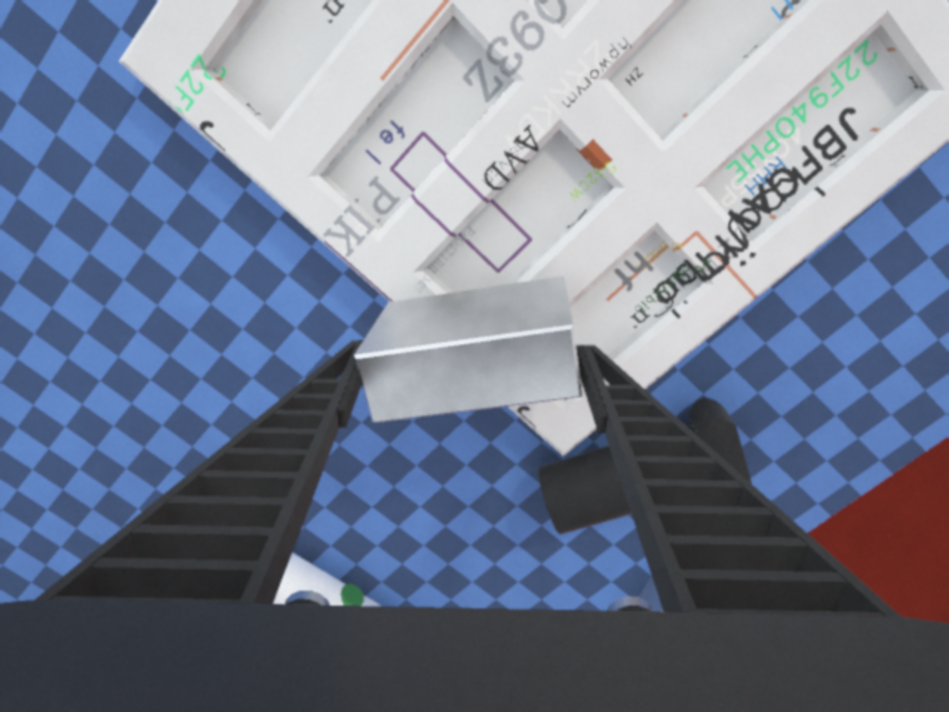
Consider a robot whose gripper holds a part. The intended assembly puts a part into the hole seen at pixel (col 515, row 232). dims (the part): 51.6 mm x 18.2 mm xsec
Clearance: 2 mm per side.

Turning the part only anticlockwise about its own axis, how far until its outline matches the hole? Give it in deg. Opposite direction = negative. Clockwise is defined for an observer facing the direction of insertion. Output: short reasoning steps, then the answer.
Across its leading end, its midline runs from (398, 329) to (565, 305)
Matched to the hole, that would run from (423, 372) to (542, 258)
So it's rolled about 36° clockwise
Final answer: +36

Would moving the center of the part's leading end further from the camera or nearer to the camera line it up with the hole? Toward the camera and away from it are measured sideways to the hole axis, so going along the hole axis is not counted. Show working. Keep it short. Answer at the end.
Leading end at (480, 318), hole at (515, 232)
Gap along the axis ≈ 4.8 mm
Pushed straight in, it lands at (480, 312)
Its miss has a component of 81.2 px further from the camera
Scale that way ≈ 3.3 px/mm
Offset = 81.2 / 3.3 = 24.6 mm
Final answer: nearer

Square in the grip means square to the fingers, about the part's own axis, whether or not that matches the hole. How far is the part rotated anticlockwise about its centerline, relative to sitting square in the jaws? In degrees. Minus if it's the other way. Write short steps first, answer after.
Across its leading end, its midline runs from (398, 329) to (565, 305)
Square in the fingers, that would run from (396, 314) to (566, 321)
So it's rolled about 11° anticlockwise
Final answer: +11

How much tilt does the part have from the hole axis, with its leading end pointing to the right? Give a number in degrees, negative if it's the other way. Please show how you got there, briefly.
Leading end at (480, 318)
30 mm back along its center line: (472, 357)
If it were straight, that would be at (476, 359)
The difference has a component of 4.5 px to the left
At about 3.97 px/mm, that's 4.5 / 3.97 = 1.1 mm
Its rear end leans asin(1.1 / 30) = 2° that way, so its leading end points to the right
Final answer: +2

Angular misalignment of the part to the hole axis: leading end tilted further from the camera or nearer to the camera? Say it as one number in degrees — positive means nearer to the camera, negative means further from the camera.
-1

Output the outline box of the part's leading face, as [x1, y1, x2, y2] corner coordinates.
[391, 277, 569, 355]

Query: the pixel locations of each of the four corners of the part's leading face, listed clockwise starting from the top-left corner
(391, 303), (562, 277), (569, 332), (404, 355)

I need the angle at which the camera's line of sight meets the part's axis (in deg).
20°

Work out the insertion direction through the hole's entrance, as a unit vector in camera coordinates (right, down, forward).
[0.04, -0.40, 0.92]

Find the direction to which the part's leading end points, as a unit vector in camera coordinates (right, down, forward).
[0.08, -0.38, 0.92]
